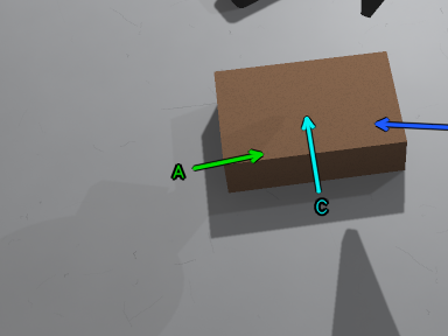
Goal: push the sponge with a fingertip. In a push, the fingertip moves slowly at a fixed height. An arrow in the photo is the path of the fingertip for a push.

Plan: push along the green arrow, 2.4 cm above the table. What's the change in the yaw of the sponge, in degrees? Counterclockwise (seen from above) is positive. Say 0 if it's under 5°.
10
